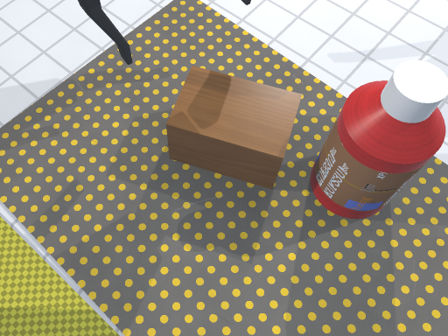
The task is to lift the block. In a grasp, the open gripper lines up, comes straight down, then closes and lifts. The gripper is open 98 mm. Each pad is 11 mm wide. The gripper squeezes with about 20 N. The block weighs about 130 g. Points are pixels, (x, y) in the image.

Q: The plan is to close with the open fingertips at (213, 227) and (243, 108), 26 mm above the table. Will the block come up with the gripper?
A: No.
